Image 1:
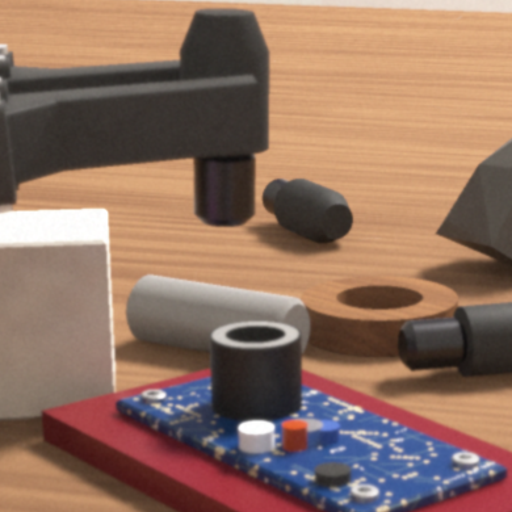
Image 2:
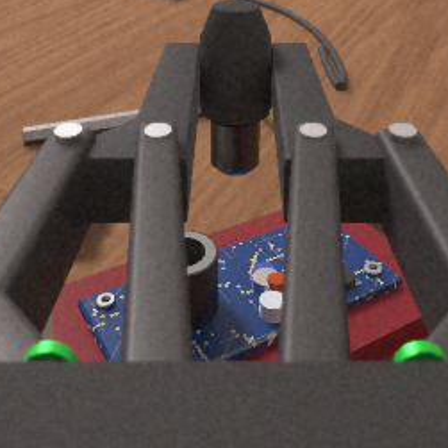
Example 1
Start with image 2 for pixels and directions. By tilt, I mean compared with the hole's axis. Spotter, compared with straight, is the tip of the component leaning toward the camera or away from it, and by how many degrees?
Toward the camera, 1.6°
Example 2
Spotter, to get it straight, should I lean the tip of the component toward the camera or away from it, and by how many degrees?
Away from the camera, 1.6°
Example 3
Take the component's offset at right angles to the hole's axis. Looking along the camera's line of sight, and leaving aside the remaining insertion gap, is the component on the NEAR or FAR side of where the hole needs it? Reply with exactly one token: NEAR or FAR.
NEAR
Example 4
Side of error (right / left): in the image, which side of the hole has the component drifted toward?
Right
